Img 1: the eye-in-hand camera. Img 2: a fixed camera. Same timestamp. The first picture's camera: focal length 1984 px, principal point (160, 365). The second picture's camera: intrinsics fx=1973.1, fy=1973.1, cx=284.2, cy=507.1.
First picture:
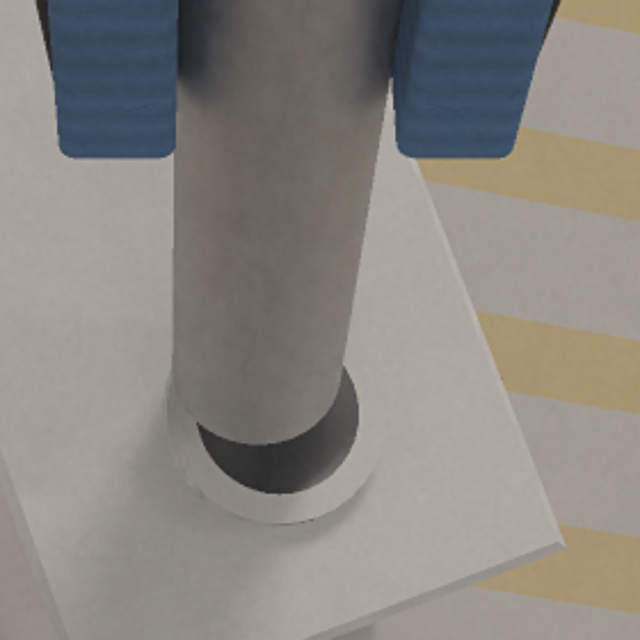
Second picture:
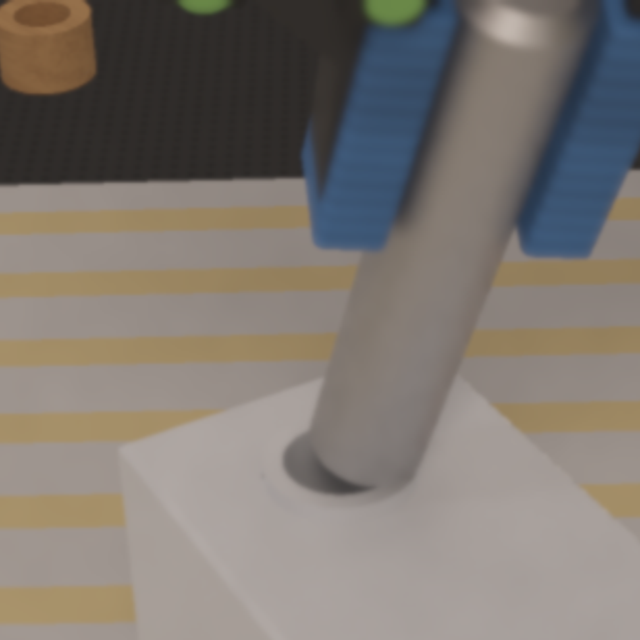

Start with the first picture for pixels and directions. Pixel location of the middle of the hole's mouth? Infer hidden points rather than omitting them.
(277, 410)
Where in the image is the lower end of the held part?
(255, 379)
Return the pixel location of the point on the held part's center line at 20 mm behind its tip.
(267, 241)
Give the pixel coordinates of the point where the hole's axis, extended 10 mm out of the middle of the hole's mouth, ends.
(306, 392)
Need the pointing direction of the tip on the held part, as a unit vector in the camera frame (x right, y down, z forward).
[0.00, 0.48, 0.87]
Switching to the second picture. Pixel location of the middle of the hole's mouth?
(340, 458)
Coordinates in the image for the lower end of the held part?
(364, 445)
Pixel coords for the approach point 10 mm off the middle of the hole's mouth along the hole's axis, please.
(339, 386)
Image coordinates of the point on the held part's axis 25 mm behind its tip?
(413, 307)
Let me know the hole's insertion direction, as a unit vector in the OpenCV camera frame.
[0.03, 0.78, 0.62]
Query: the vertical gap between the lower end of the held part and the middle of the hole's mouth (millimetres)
3.0
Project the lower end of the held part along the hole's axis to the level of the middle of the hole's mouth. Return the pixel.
(365, 467)
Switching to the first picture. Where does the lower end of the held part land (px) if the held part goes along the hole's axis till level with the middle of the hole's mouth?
(247, 385)
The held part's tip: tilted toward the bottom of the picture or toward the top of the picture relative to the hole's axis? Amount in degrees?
19.7° down
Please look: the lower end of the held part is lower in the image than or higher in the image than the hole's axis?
higher
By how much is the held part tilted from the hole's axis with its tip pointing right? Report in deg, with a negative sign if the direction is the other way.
8.5
